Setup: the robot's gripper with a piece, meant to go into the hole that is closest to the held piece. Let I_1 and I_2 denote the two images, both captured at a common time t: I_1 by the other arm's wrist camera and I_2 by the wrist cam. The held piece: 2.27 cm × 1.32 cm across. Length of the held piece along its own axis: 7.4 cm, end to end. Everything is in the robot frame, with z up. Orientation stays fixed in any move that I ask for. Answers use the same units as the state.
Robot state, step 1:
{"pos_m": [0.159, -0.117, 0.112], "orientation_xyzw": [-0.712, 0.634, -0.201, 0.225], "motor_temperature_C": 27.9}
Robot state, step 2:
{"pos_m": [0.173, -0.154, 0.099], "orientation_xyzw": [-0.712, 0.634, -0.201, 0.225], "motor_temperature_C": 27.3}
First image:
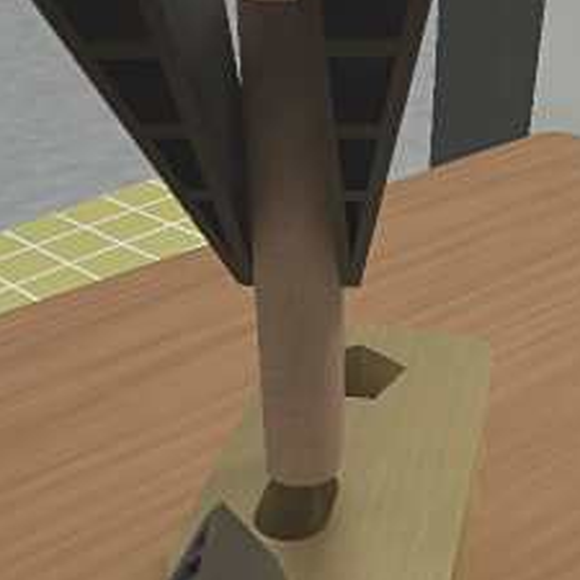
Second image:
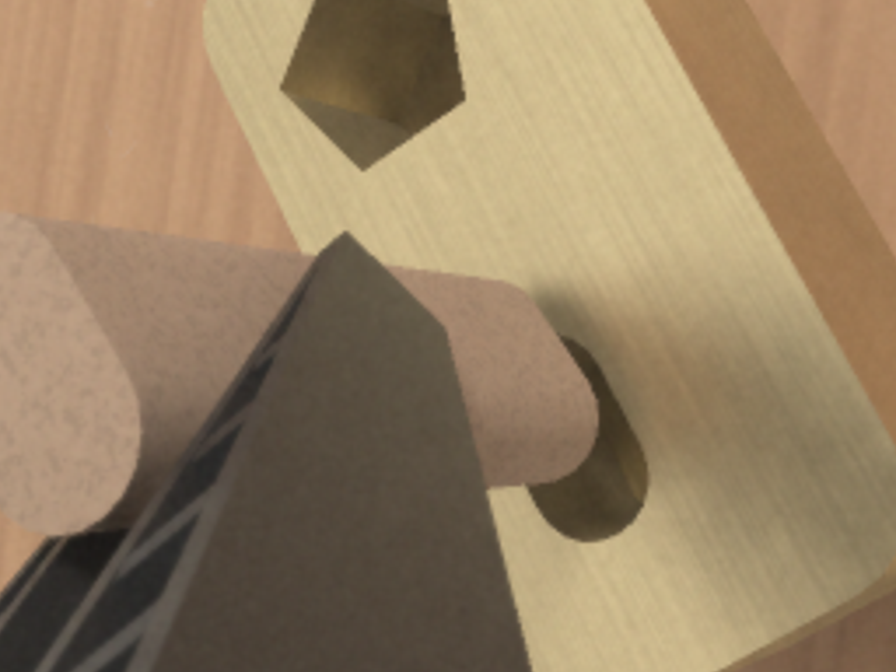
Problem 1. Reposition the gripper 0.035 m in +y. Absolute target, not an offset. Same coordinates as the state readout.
[0.173, -0.119, 0.099]
